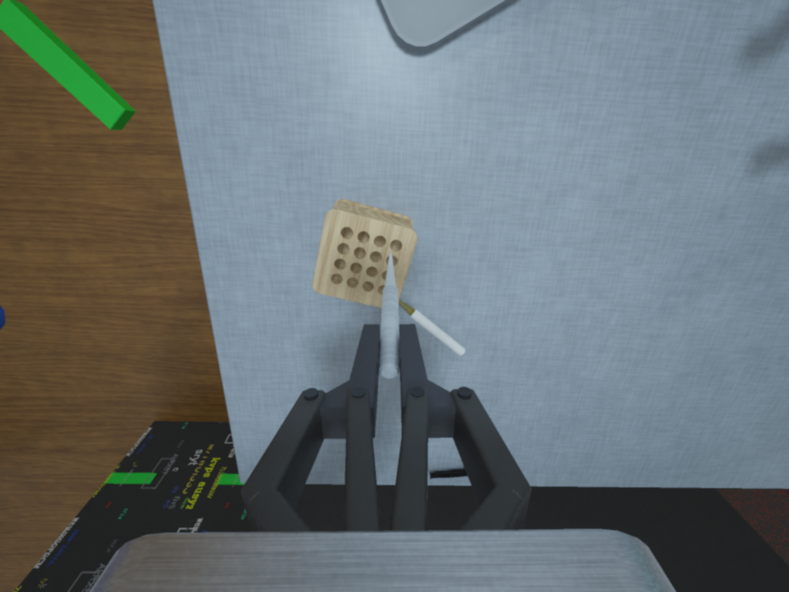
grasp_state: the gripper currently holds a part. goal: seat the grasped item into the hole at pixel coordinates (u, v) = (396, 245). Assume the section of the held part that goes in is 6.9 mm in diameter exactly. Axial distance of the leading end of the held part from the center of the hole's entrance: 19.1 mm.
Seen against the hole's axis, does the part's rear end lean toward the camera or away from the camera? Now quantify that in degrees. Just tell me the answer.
Away, 9.0 deg
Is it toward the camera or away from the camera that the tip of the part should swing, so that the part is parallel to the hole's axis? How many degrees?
Away, 9.0 deg
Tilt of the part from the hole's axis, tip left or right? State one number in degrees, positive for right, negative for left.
1.8
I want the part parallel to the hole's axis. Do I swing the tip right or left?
Left
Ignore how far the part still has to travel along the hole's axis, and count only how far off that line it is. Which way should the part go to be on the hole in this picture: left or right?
right
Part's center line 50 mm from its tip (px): x=390, y=293
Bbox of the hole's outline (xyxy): [389, 239, 402, 251]
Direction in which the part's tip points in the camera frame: [-0.01, -0.54, 0.84]
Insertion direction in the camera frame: [-0.03, -0.40, 0.92]
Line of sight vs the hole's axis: 15.7 deg
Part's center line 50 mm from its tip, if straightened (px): x=392, y=280
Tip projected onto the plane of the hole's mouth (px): x=390, y=246
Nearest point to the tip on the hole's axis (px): x=396, y=253
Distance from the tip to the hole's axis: 4.3 mm
